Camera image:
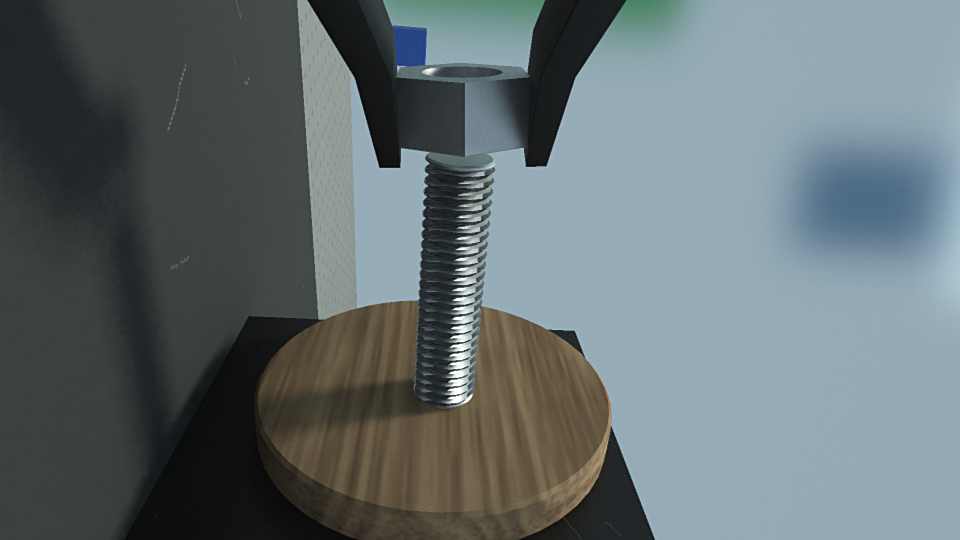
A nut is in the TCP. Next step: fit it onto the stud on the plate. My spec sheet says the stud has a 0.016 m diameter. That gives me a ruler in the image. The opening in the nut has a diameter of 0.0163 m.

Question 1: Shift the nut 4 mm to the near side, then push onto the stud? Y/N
No. That move goes the wrong way. Tilt the nut's tail end 4° right, pivoting on its leading end. Shift the nut 4 mm to the far side. Then slide it straight on.
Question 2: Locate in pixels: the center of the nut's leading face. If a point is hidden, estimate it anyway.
(462, 139)
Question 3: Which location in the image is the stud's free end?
(460, 156)
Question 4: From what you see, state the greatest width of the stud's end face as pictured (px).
66 px
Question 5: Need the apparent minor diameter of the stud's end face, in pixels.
17 px
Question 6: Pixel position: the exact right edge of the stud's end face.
(493, 159)
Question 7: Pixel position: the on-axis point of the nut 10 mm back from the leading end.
(462, 90)
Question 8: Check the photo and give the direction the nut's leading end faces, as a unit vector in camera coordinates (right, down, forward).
[0.00, 0.90, 0.43]
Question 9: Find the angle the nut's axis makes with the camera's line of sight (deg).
77°
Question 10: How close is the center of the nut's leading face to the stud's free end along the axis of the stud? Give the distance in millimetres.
5 mm
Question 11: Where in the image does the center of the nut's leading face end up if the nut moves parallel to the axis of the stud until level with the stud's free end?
(460, 161)
